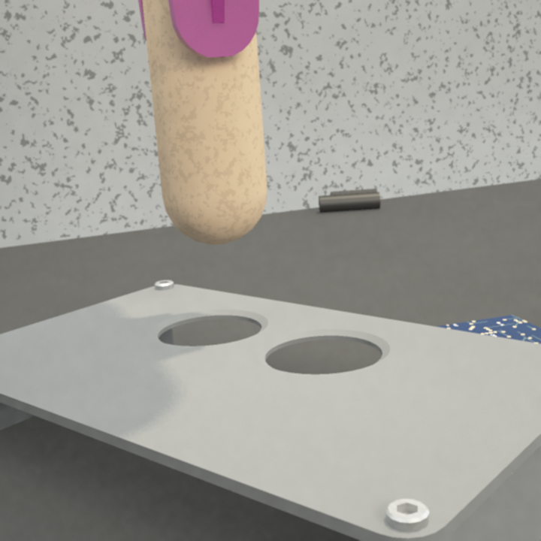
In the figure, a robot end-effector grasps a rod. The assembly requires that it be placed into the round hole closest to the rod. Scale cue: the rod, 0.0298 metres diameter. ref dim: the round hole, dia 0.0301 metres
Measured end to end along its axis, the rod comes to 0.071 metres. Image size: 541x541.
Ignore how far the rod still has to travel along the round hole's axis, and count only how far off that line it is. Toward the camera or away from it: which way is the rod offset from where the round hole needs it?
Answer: Away
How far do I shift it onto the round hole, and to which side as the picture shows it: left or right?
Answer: 5 mm to the left
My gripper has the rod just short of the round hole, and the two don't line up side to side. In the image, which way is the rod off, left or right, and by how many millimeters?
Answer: Right, 5 mm
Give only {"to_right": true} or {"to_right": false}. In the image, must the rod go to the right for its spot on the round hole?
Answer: {"to_right": false}
